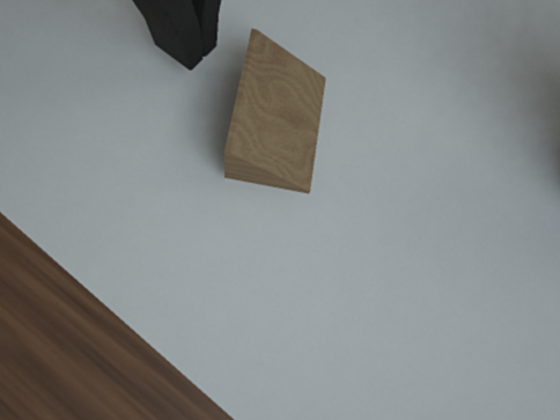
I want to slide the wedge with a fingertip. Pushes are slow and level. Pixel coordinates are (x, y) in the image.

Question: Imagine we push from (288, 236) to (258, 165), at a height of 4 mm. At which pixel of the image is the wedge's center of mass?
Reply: (268, 114)

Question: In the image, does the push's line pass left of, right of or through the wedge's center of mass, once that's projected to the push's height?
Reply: Left of it

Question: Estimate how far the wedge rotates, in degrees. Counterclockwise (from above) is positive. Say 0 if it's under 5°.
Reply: -13
